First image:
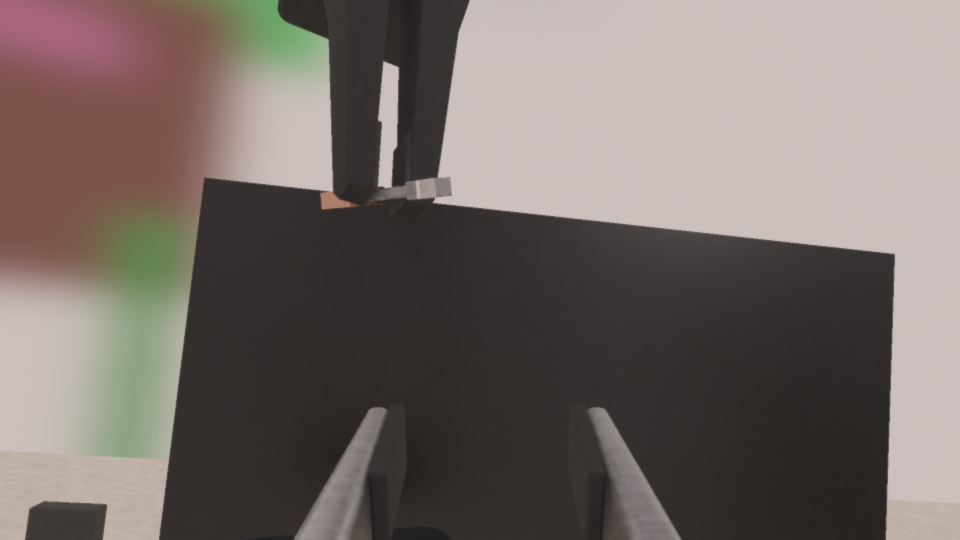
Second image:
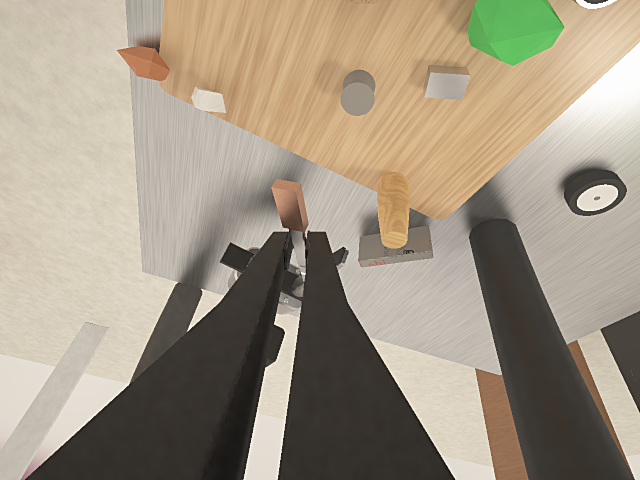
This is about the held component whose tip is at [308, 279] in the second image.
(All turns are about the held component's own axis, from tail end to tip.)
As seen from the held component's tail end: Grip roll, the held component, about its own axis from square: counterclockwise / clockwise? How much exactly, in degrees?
Clockwise, 20°
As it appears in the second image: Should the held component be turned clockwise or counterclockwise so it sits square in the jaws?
Counterclockwise
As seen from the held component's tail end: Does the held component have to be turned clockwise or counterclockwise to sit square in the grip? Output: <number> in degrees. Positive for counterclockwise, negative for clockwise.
+20
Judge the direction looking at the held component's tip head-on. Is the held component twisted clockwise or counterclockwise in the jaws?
Counterclockwise
